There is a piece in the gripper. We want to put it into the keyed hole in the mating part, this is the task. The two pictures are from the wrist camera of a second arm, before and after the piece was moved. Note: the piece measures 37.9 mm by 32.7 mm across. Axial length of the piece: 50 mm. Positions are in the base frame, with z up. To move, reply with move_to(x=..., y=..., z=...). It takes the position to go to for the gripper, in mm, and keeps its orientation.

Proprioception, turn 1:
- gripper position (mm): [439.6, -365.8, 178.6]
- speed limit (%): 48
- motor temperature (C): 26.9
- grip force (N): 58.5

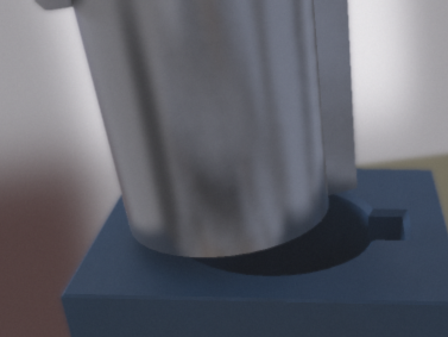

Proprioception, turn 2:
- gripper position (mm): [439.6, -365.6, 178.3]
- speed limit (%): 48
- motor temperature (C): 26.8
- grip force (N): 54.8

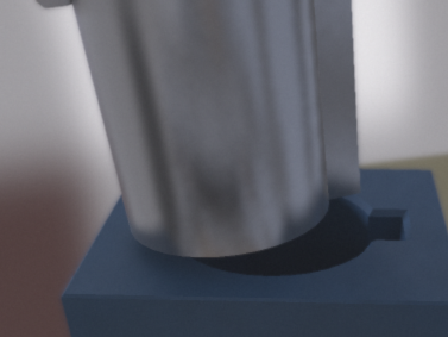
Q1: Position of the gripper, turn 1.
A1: [439.6, -365.8, 178.6]
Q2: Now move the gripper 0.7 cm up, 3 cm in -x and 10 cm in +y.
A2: move_to(x=409.6, y=-265.6, z=185.3)
